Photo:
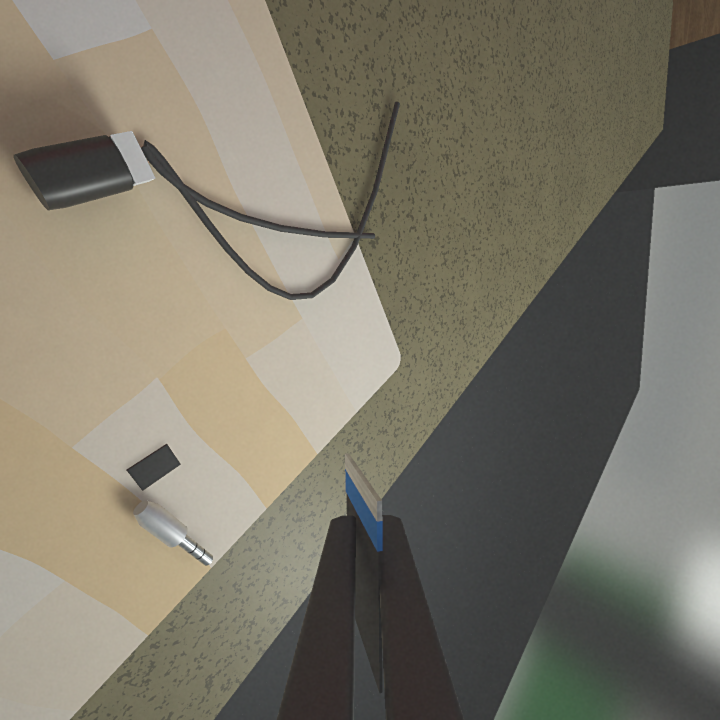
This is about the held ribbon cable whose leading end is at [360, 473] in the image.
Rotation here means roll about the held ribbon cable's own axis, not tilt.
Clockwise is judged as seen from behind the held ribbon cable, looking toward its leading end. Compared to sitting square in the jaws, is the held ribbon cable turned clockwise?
Yes
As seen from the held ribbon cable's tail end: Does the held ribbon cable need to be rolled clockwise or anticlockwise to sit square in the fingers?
Anticlockwise
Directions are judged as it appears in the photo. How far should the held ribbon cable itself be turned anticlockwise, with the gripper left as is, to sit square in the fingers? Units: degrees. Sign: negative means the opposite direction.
-16
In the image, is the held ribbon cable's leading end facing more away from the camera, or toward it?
Toward
